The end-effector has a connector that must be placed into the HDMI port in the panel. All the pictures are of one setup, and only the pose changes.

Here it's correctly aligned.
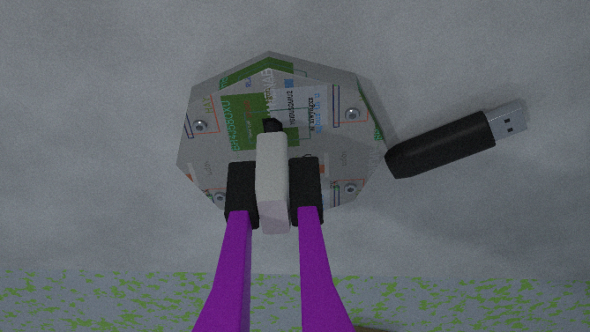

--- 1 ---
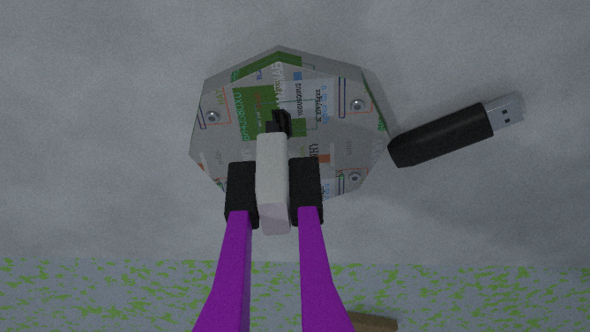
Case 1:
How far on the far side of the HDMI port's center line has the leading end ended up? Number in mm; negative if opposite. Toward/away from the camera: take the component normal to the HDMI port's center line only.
-4
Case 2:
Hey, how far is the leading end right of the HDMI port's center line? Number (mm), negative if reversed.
-3
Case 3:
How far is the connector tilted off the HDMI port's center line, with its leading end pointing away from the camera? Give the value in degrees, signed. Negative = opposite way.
-2
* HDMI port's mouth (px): (282, 125)

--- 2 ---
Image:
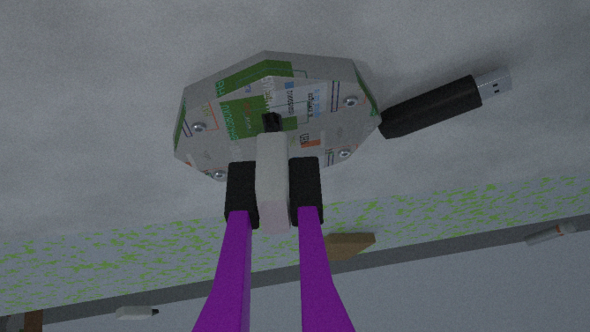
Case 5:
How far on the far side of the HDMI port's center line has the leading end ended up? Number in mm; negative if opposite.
2
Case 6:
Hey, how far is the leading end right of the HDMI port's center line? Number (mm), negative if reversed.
0
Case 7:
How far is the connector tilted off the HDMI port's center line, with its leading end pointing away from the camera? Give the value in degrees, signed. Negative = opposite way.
18
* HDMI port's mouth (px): (272, 124)
